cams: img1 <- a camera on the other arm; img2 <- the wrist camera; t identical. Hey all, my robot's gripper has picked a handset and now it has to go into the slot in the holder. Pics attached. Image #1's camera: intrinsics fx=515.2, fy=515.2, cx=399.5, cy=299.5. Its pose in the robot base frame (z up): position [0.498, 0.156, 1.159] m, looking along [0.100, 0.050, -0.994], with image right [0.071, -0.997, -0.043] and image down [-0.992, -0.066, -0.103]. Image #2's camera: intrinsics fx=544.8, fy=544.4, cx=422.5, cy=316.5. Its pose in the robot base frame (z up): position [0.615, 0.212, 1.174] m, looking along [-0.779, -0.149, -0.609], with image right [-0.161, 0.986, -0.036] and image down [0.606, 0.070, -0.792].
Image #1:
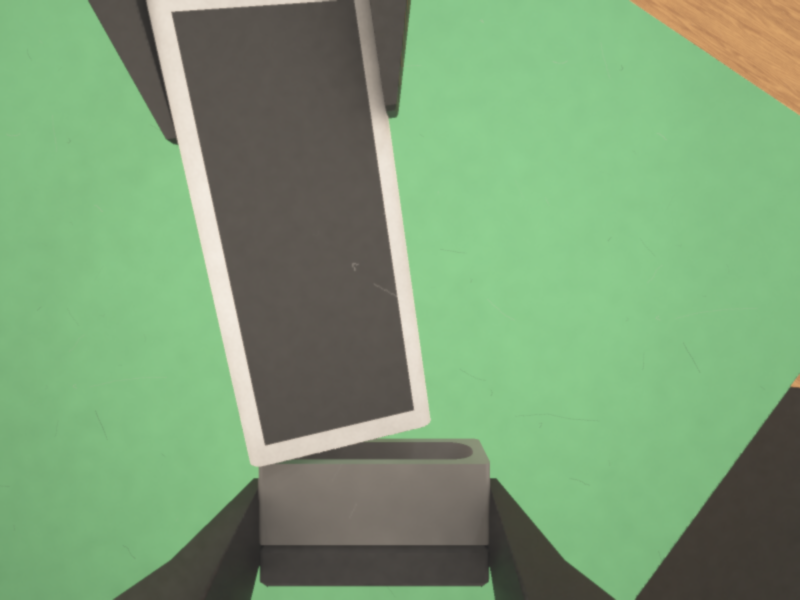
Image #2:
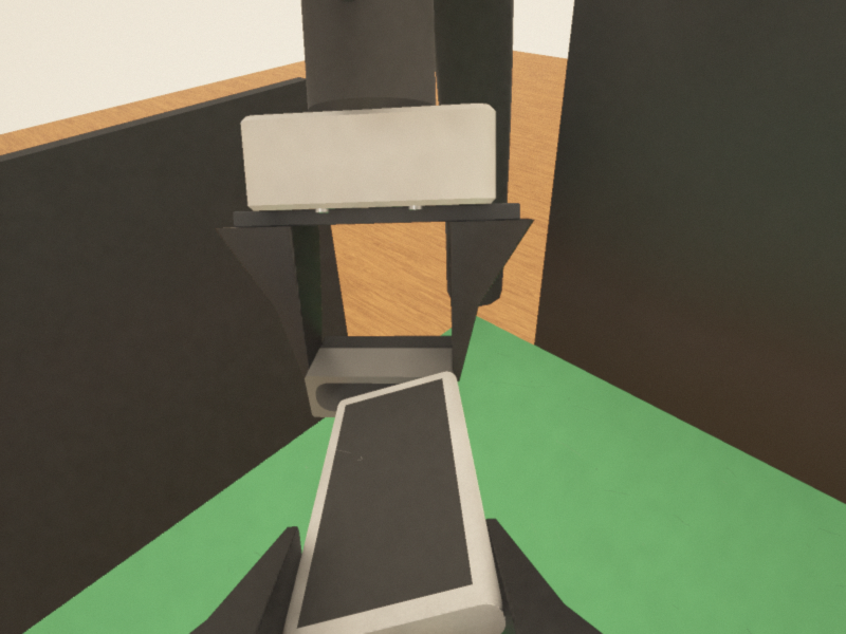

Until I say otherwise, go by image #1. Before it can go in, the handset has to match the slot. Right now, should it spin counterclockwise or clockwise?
clockwise

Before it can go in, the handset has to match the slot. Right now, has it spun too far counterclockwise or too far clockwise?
counterclockwise

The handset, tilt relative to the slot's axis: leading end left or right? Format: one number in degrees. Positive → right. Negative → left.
+9

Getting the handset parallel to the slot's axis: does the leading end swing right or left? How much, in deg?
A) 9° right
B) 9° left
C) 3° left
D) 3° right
B
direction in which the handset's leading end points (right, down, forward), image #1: [0.14, 0.97, 0.21]
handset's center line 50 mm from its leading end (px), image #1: [307, 242]

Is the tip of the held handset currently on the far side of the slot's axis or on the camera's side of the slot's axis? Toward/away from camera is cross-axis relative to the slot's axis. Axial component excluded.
camera's side

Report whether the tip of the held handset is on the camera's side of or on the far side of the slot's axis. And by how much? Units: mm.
camera's side, 3.9 mm
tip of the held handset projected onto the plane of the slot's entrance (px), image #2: [399, 388]
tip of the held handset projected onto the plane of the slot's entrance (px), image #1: [342, 456]
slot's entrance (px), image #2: [379, 397]

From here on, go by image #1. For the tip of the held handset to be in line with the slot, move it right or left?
right

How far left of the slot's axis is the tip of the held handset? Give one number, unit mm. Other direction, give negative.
+8.5
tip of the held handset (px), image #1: [342, 438]
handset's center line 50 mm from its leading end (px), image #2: [395, 476]

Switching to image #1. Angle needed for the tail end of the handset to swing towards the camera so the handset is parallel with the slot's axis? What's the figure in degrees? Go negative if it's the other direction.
-10

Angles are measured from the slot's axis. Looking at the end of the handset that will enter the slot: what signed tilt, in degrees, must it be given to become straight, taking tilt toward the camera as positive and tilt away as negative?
10°
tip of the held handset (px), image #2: [397, 396]
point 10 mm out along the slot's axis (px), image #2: [374, 414]

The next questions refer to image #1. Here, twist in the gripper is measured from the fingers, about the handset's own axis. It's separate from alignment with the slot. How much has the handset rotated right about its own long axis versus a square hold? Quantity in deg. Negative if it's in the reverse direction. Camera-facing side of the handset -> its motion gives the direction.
+15
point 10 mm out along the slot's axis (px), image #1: [375, 412]
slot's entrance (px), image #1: [375, 450]

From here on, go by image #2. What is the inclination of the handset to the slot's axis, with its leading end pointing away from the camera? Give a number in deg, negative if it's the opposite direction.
+12

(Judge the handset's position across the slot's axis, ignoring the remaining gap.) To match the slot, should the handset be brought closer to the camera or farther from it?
Farther

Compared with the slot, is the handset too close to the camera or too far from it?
Too close
